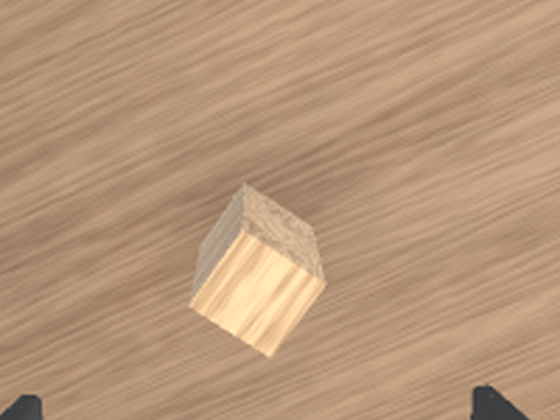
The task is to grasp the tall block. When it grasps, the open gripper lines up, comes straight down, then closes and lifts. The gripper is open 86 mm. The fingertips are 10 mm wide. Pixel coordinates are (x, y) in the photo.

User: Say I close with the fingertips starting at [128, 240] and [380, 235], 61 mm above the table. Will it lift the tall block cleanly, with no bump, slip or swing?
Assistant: No.
